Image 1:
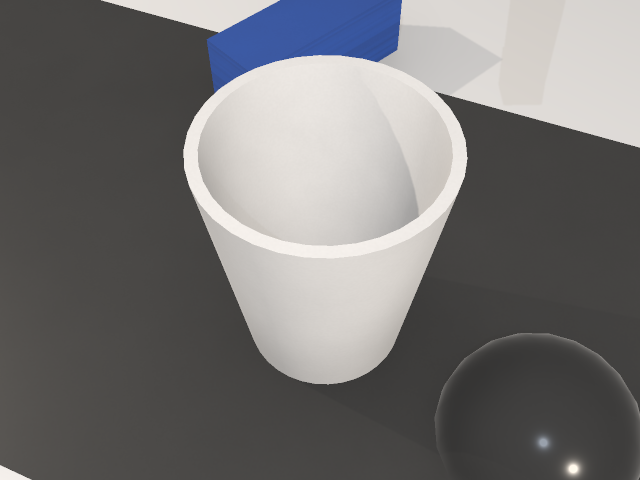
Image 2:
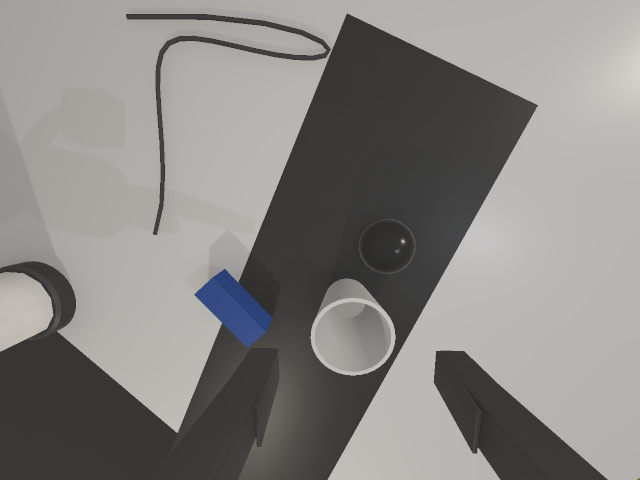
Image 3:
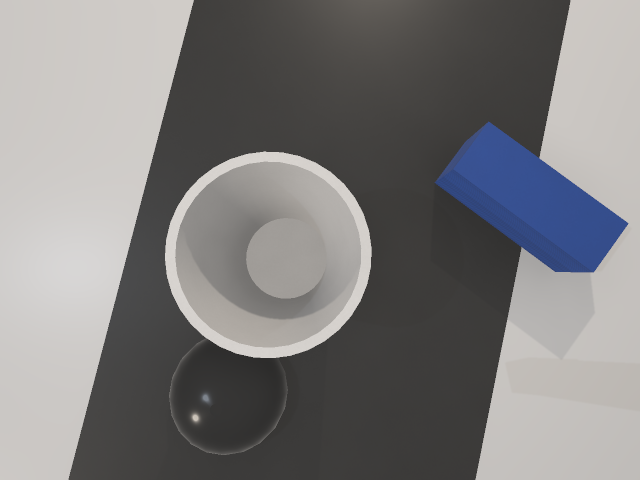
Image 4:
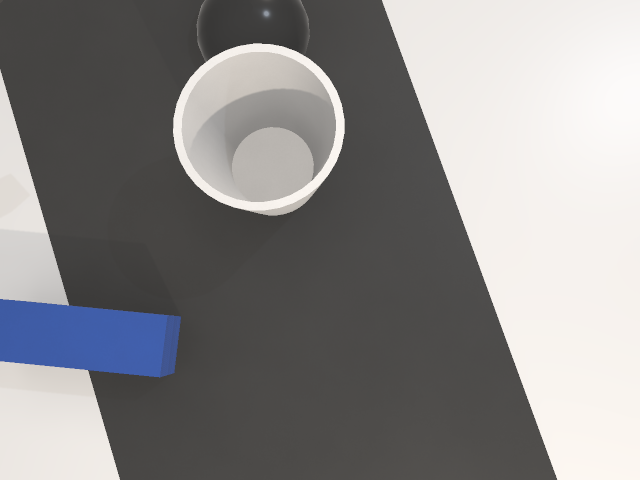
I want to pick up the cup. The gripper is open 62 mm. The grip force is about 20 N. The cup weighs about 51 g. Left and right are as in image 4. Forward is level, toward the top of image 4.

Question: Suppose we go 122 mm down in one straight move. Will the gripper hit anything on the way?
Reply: No
